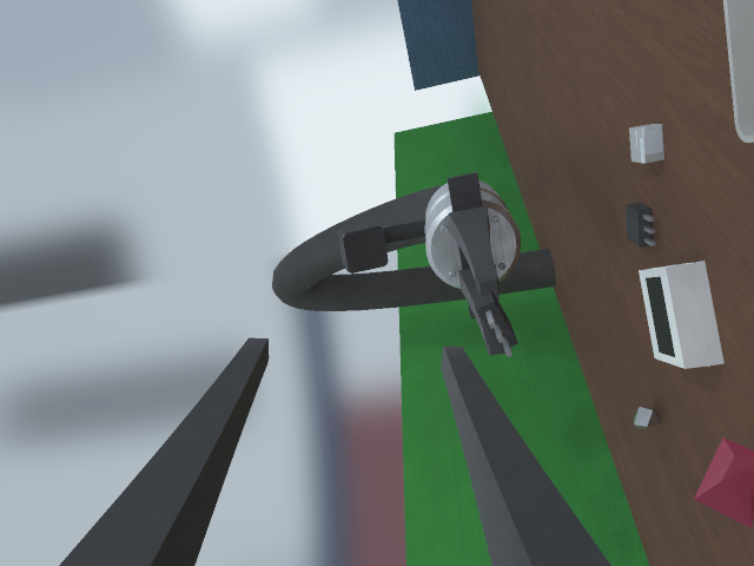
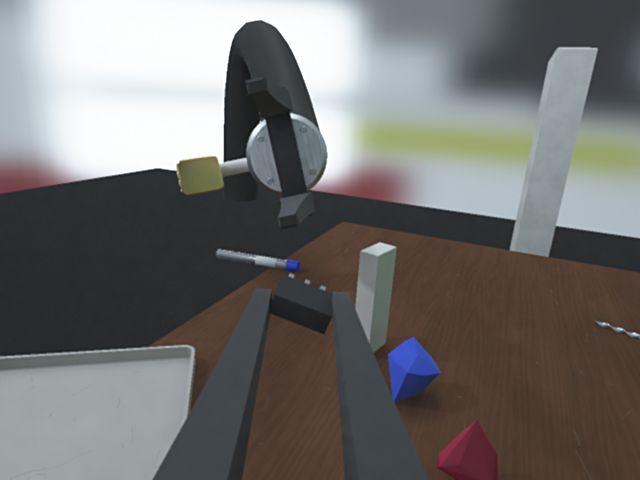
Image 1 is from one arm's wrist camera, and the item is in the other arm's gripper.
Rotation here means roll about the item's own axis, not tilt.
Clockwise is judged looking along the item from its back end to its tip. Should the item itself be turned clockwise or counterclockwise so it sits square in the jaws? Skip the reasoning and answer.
Counterclockwise
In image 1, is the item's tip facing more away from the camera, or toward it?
Toward
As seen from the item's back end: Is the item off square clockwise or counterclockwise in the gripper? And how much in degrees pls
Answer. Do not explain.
19° clockwise
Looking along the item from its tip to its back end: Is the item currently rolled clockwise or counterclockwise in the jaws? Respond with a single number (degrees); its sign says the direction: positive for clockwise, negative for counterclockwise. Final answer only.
-19
